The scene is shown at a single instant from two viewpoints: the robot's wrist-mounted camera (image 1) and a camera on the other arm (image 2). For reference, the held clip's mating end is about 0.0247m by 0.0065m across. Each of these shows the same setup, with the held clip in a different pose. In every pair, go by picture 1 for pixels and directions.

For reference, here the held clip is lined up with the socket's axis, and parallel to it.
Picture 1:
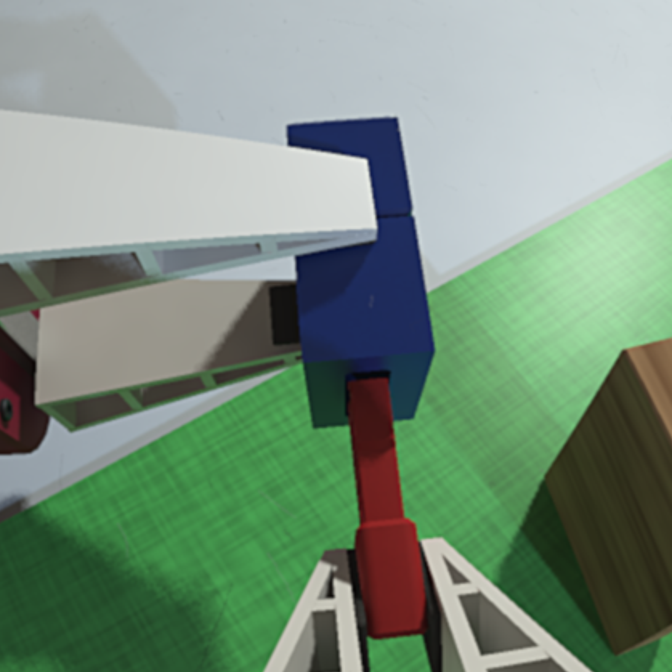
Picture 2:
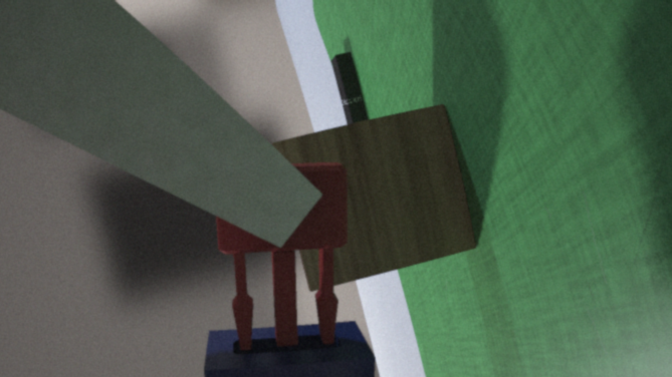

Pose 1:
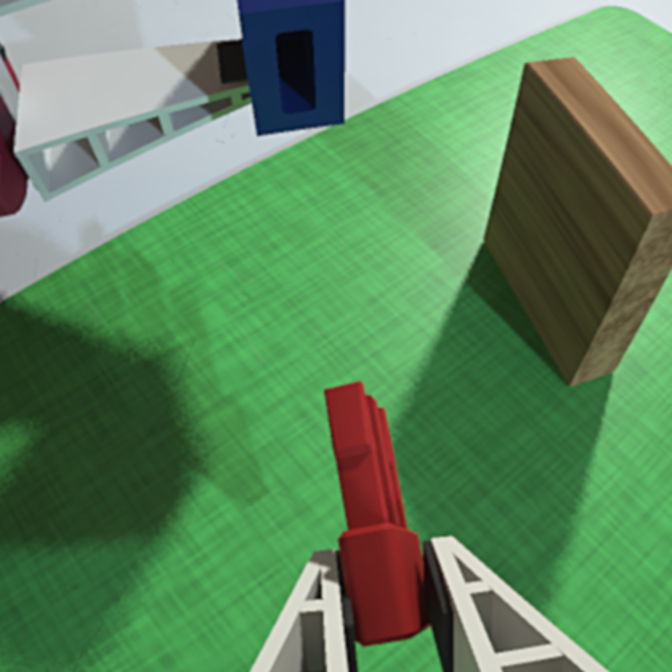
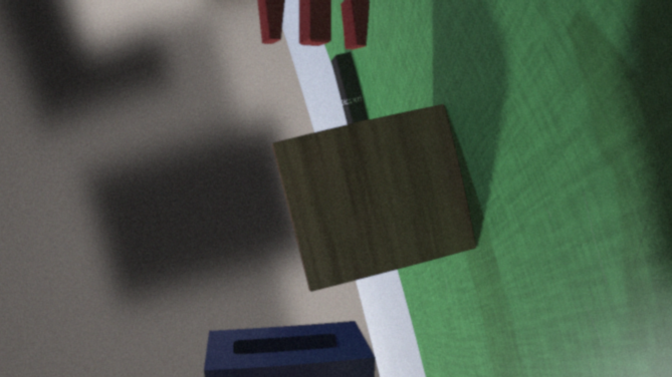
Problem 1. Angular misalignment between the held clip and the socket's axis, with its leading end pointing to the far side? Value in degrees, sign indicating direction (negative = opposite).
-2
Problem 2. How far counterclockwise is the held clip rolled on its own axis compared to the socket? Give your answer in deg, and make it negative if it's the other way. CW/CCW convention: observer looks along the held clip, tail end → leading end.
14
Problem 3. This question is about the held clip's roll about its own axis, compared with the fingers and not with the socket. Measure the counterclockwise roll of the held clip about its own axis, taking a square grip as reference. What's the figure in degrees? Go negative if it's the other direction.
14
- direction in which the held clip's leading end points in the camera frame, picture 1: [-0.18, -0.91, 0.38]

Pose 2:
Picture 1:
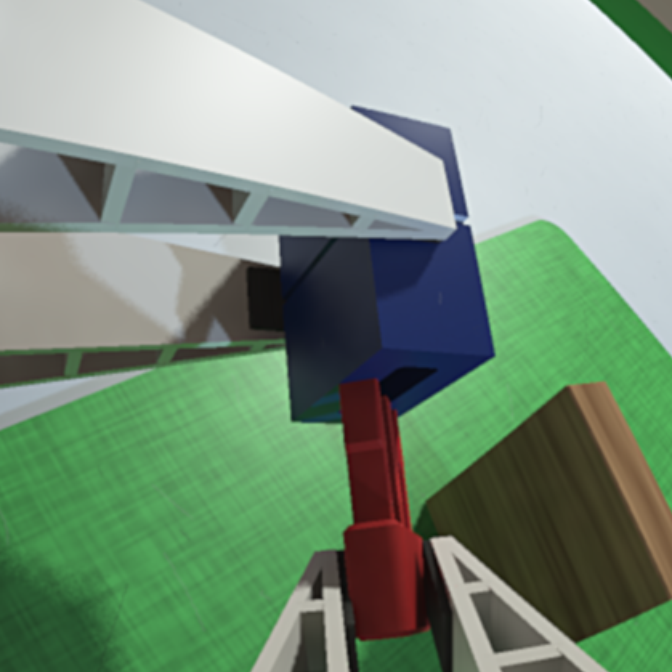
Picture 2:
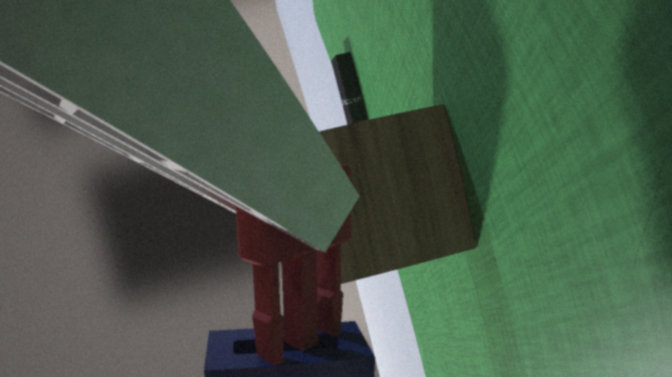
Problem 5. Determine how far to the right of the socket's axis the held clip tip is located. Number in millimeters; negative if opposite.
-2.7
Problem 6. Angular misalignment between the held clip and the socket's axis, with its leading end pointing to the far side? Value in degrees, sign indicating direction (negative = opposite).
0
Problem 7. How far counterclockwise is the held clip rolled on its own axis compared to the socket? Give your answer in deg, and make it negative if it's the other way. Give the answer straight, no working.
37
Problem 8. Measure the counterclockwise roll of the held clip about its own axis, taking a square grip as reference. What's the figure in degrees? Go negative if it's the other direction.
13
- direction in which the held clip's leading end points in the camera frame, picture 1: [-0.11, -0.90, 0.41]

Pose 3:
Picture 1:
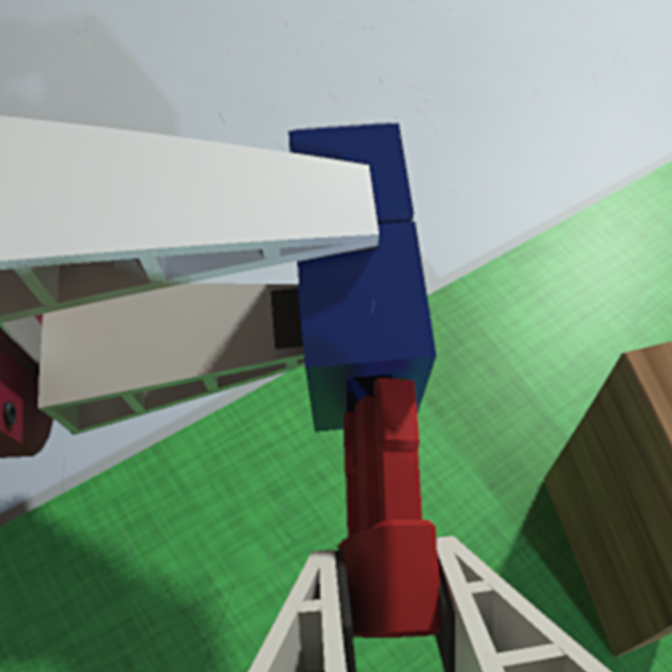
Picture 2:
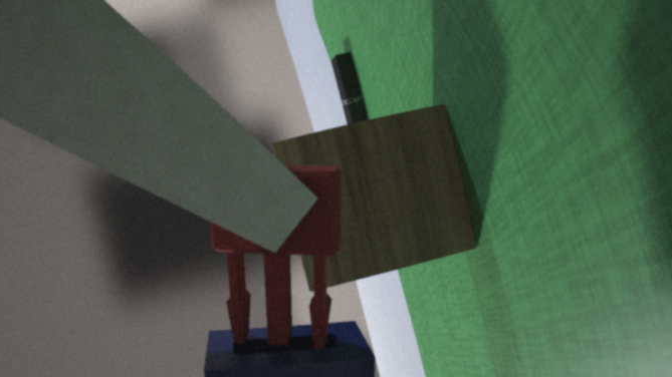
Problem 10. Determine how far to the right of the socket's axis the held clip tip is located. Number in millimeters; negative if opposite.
1.6
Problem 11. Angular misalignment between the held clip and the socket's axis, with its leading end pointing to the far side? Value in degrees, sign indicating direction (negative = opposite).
0
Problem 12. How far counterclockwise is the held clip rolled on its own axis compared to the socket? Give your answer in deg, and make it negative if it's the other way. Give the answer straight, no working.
-15
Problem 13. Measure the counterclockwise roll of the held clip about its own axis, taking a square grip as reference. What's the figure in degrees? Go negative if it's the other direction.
-15
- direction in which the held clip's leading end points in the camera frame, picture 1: [-0.04, -0.91, 0.42]
